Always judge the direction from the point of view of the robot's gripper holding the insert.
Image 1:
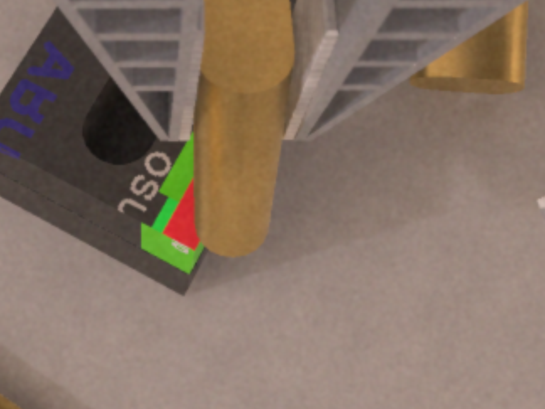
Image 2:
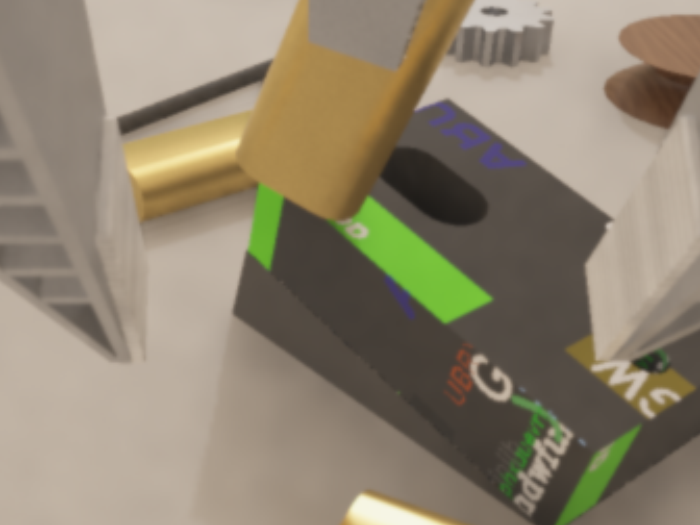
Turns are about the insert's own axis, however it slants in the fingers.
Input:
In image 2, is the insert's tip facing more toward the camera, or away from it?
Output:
Away
